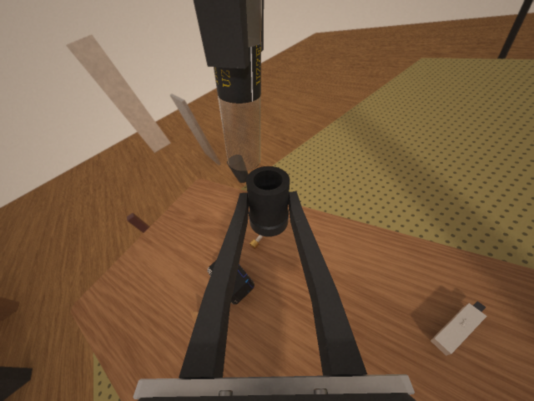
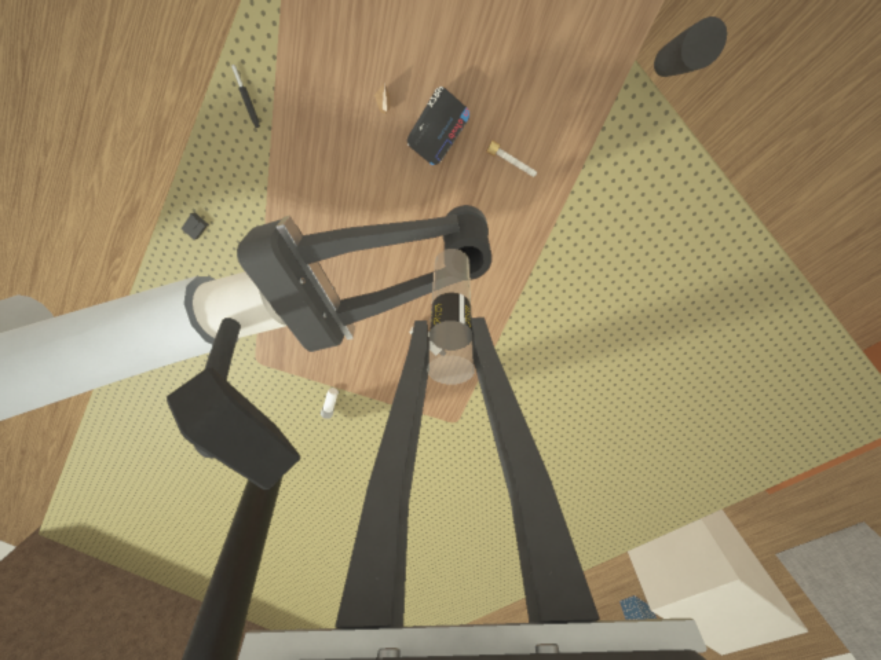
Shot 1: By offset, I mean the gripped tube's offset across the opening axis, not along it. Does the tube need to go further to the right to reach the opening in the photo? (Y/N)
Y

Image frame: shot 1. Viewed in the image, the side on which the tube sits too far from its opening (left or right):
Left

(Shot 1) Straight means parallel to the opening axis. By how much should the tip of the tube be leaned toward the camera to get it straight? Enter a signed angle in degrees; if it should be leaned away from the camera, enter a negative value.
2°

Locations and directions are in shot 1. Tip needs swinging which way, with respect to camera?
Toward the camera.

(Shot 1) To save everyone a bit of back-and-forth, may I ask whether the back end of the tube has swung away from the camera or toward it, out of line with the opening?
Toward

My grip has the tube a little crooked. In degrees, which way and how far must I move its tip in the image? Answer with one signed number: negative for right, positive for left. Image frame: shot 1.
-3°

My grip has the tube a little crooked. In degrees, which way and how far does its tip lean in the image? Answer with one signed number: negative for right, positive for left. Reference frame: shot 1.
3°

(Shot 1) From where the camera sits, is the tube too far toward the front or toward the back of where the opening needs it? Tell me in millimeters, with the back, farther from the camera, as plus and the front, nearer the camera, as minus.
-7.6 mm
